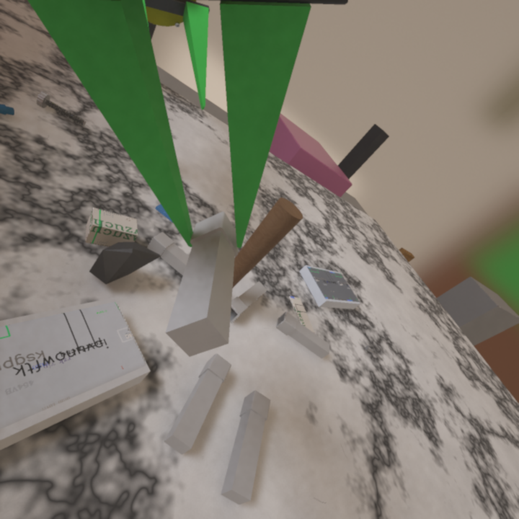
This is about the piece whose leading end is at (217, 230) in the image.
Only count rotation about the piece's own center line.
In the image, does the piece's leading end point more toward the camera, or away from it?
Away
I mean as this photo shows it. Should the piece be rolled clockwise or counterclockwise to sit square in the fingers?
Clockwise
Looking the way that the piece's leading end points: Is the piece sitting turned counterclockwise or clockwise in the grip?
Counterclockwise
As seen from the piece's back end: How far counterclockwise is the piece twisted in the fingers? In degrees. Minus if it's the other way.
+26
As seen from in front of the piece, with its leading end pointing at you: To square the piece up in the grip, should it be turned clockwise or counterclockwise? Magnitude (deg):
Counterclockwise, 26 degrees
